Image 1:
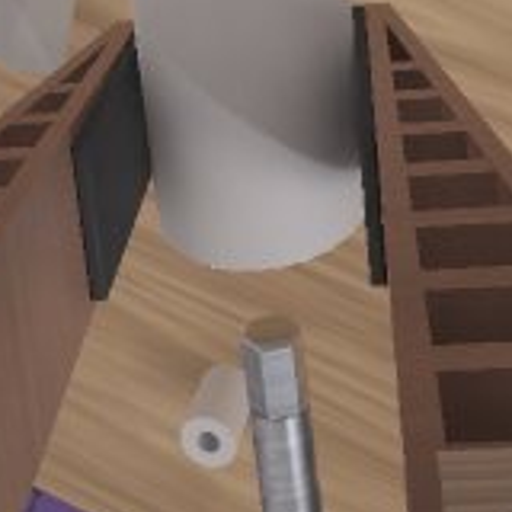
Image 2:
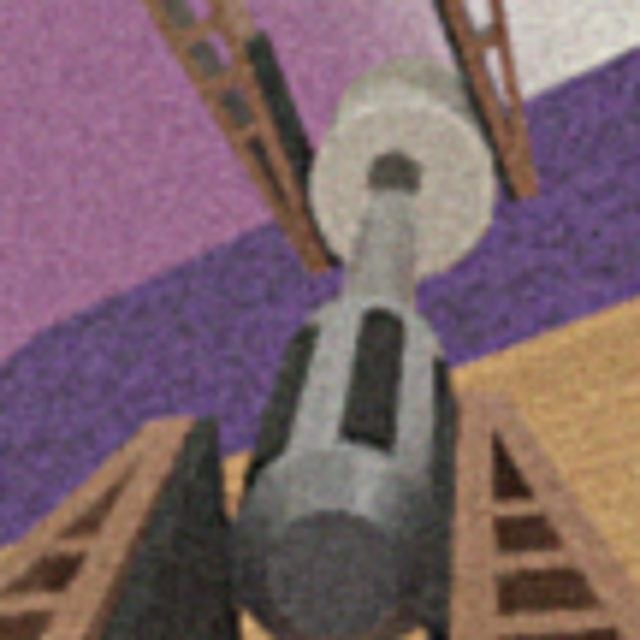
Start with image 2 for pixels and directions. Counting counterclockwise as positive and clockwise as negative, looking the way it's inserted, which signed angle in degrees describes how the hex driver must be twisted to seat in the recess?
14°
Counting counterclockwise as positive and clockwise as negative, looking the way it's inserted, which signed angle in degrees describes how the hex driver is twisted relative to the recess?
-14°
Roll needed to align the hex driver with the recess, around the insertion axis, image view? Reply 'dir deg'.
ccw 14
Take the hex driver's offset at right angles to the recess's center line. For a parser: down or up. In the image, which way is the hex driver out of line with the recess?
down
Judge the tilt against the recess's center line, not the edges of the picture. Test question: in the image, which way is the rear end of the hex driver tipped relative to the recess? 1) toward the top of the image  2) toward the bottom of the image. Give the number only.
1
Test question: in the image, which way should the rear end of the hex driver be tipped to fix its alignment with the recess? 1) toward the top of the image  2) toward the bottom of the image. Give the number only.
2
